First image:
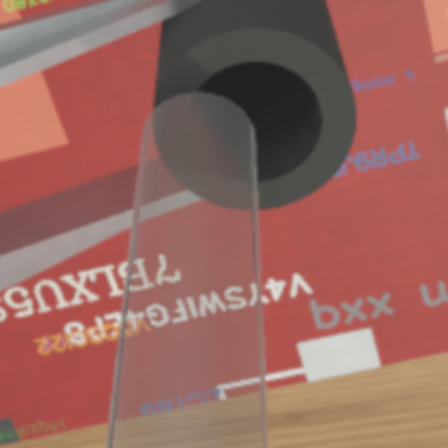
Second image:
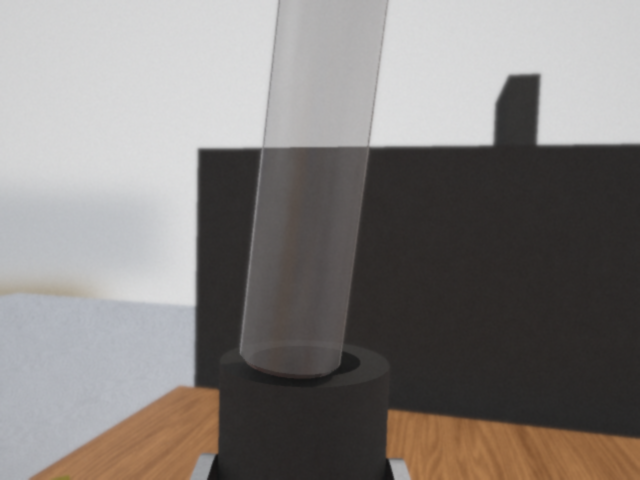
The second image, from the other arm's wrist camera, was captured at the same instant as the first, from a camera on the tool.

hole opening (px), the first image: (254, 123)
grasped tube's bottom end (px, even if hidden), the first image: (198, 136)
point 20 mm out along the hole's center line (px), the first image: (260, 189)
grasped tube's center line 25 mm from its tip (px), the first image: (194, 242)
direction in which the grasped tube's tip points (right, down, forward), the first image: [0.03, -0.55, 0.84]
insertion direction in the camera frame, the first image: [0.02, -0.45, 0.89]
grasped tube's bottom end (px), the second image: (289, 360)
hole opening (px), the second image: (304, 359)
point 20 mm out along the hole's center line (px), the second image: (307, 254)
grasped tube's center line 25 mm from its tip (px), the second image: (307, 216)
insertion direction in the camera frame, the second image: [-0.03, 1.00, 0.06]
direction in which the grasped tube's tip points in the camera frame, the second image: [-0.12, 0.99, 0.12]
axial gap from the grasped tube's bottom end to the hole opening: 2.0 mm
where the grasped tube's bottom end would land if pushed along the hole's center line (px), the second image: (289, 372)
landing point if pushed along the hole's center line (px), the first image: (198, 130)
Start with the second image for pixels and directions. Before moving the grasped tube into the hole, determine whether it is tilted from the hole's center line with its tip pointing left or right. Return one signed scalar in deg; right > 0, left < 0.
-5
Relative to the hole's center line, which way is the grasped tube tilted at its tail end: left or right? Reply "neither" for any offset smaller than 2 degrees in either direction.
right
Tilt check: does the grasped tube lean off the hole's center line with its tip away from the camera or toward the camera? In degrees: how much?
away, 4 degrees
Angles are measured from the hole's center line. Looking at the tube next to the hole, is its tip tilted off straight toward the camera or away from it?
Its tip is tilted off away from the camera.
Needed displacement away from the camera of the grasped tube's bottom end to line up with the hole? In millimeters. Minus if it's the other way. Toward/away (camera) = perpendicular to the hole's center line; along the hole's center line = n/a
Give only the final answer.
+8.2
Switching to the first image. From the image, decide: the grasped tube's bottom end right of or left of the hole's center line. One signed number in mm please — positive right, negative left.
-8.6
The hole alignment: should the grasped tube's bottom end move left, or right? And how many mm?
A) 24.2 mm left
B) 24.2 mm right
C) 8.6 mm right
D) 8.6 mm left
C
